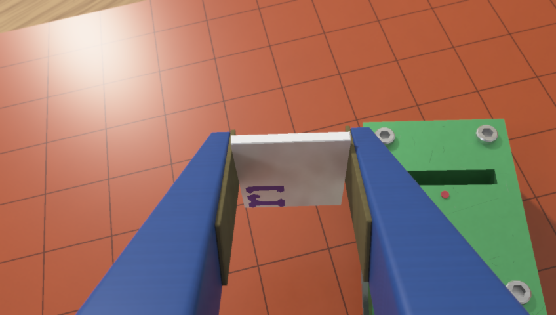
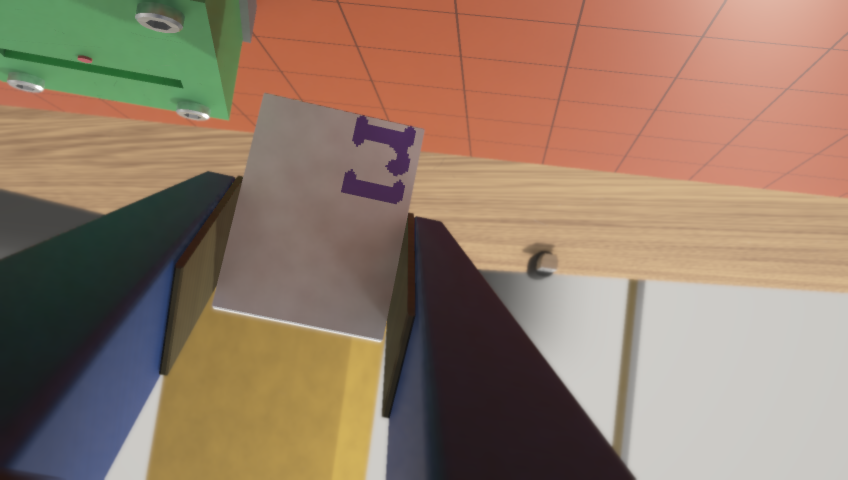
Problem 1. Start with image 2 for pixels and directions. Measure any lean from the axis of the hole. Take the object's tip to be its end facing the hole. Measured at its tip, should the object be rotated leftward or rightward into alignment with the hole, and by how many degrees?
Leftward, 4°
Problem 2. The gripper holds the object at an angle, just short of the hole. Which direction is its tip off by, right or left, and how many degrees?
Right, 4 degrees
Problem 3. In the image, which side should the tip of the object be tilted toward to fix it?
Left
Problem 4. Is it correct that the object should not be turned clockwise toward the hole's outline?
No
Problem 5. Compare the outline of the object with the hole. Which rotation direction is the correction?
Clockwise
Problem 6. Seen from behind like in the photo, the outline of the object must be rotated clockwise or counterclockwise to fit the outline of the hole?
clockwise
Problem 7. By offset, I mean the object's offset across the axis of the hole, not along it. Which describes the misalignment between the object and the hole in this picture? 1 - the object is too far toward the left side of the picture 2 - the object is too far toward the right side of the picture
2
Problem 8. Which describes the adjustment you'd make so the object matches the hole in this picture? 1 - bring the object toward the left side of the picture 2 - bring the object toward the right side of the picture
1
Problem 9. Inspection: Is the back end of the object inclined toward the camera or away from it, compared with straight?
The back end is inclined 4° toward the camera.
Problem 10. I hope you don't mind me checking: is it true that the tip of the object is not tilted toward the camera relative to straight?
Yes
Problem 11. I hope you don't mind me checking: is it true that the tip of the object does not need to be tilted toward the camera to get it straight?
No
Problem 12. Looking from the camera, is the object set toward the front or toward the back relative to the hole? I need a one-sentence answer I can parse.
It is set toward the front.
